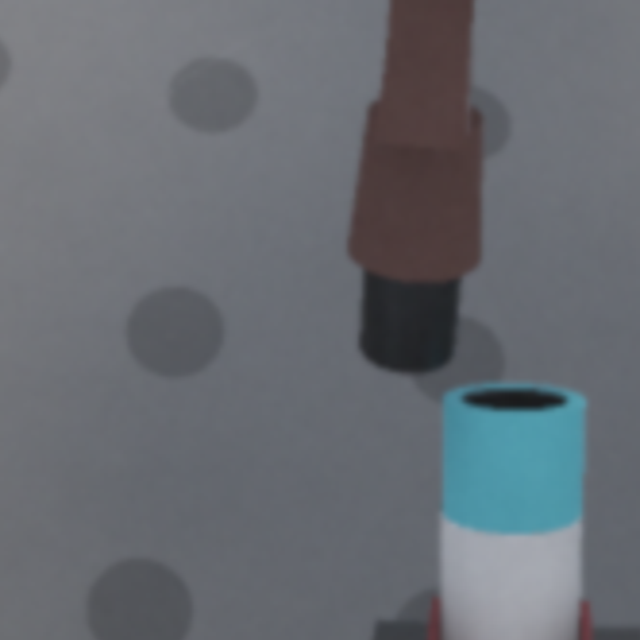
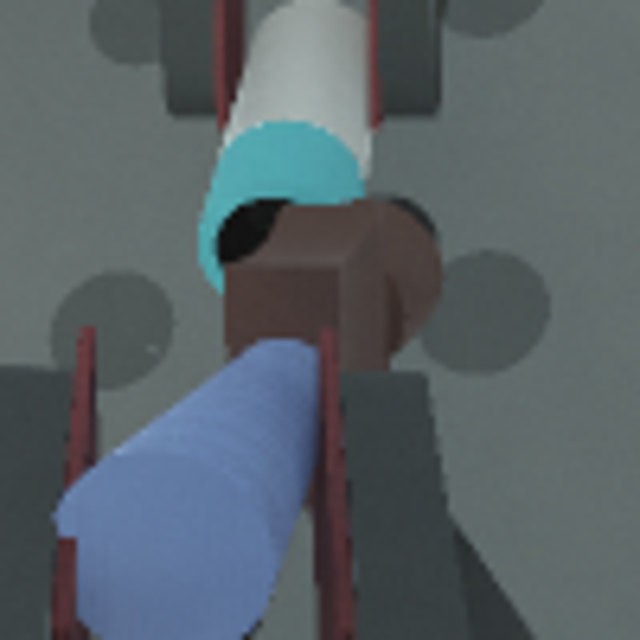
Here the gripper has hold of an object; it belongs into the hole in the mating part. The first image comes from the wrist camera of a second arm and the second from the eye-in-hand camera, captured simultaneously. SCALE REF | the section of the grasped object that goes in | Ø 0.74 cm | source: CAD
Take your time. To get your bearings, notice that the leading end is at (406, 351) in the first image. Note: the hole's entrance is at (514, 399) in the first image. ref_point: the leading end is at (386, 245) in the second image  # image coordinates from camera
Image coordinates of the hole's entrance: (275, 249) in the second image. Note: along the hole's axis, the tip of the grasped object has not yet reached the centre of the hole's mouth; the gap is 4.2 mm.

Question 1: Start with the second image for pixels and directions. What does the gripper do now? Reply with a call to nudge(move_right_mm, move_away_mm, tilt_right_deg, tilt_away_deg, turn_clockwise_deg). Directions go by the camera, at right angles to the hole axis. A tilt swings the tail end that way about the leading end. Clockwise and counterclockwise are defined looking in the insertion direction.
nudge(-7.5, 4.4, 8, 17, 0)
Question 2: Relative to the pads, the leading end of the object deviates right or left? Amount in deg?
13° right
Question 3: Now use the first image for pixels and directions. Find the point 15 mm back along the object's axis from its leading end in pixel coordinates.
(421, 166)
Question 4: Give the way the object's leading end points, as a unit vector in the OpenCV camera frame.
[-0.10, 0.94, 0.31]
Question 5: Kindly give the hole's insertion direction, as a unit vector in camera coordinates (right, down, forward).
[-0.02, 1.00, 0.01]
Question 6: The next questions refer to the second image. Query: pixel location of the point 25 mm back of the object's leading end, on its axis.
(318, 342)
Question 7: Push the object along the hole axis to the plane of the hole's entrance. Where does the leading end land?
(390, 214)
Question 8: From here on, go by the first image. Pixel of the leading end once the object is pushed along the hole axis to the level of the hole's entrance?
(406, 404)
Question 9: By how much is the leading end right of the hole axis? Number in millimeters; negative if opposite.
-8.3
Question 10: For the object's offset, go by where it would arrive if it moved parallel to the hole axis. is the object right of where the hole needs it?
no
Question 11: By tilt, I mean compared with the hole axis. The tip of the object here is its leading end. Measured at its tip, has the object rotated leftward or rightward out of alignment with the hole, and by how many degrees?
Leftward, 4°
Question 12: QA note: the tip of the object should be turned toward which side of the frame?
Right
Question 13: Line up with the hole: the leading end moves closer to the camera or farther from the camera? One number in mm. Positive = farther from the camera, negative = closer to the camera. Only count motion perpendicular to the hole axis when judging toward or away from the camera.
+2.6
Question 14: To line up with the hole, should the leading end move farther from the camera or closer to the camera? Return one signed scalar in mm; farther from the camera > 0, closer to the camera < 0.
+2.6
